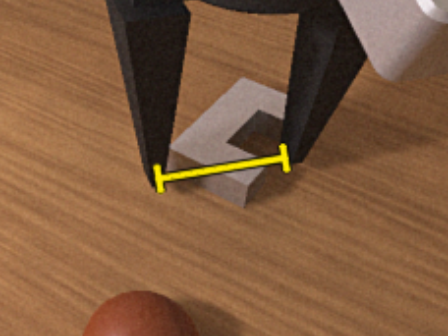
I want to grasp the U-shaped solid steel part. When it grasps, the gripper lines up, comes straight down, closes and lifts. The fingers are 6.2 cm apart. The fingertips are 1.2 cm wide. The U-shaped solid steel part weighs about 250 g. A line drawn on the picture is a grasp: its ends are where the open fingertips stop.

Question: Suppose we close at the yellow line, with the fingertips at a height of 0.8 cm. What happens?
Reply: It's held firmly, and lifts cleanly.
